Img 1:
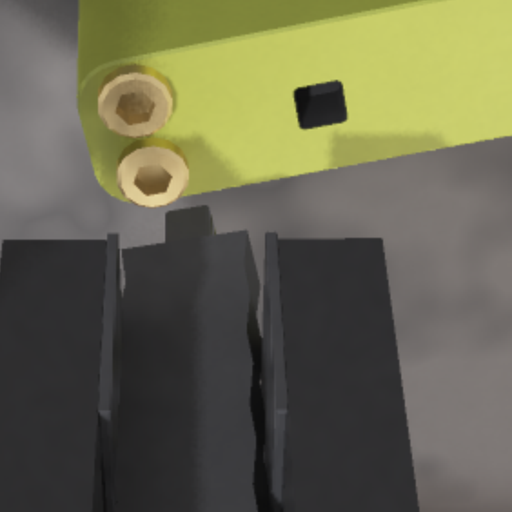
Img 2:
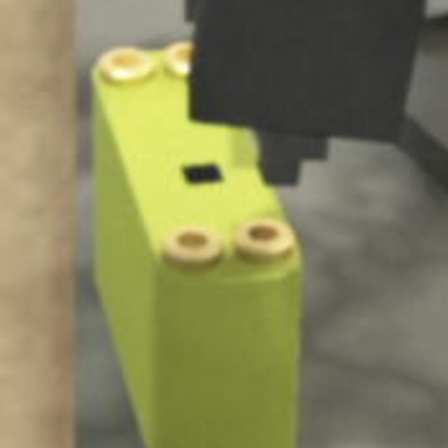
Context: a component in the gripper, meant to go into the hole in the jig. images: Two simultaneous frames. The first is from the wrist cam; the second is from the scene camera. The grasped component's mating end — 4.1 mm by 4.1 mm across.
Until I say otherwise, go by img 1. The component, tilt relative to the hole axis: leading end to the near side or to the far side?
Near side
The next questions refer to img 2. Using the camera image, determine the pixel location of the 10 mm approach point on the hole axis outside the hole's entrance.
(203, 99)
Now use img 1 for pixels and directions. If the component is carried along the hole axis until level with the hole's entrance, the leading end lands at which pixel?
(187, 181)
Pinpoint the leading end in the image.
(191, 223)
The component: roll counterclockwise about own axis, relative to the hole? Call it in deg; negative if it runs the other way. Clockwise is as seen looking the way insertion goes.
0.8
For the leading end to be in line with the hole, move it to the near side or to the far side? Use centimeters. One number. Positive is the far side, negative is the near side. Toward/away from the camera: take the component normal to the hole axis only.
-0.61
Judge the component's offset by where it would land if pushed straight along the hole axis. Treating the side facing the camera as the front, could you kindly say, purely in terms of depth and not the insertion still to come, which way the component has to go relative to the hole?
Toward the front
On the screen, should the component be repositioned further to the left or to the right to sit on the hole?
It should be repositioned further to the right.
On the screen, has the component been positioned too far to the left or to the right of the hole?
It has been positioned too far to the left.
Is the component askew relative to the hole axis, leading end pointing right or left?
Right
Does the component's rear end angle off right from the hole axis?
No
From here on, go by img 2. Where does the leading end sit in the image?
(276, 177)
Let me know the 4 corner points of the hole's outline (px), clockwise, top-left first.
(178, 165), (217, 161), (226, 182), (186, 186)
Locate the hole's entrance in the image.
(202, 174)
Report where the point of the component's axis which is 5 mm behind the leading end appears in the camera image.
(283, 139)
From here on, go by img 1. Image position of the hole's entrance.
(320, 105)
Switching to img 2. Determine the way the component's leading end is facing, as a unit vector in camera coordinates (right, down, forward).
[-0.09, 0.84, 0.53]
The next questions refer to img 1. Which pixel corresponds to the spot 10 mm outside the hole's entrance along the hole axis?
(333, 162)
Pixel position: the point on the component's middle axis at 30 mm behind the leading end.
(192, 474)
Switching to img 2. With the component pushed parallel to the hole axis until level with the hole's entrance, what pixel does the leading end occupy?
(275, 232)
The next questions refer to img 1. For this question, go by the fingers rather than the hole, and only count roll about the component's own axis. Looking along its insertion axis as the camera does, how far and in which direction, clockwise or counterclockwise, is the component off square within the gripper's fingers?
It's 11.3° counterclockwise off square in the fingers.
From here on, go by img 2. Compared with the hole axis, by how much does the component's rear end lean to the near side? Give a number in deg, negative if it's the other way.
2.2
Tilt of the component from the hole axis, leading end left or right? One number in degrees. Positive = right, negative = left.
-6.8
